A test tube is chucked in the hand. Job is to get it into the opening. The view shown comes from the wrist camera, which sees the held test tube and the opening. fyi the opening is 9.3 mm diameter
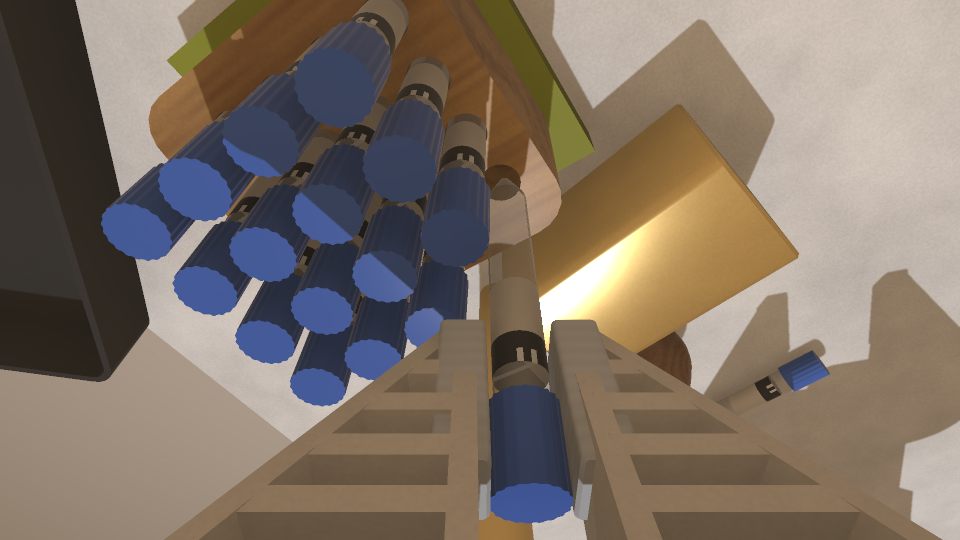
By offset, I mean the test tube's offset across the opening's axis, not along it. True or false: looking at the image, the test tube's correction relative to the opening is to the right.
False

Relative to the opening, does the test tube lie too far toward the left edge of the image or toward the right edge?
It lies too far toward the right edge.

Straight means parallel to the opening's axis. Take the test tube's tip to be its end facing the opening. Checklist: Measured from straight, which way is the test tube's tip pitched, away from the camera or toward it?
The tip is pitched 5° toward the camera.

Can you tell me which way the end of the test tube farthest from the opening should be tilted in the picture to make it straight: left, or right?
Left

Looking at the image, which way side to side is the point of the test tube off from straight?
Left
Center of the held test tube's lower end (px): [504, 181]
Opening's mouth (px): [500, 182]
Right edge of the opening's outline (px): [520, 182]
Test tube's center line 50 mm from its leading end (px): [518, 350]
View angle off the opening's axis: 27°
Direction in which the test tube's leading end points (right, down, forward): [0.00, -0.65, 0.76]
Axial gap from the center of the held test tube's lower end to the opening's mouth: 0.3 mm
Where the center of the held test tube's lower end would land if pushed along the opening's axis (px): [504, 181]
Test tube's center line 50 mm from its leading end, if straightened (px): [508, 329]
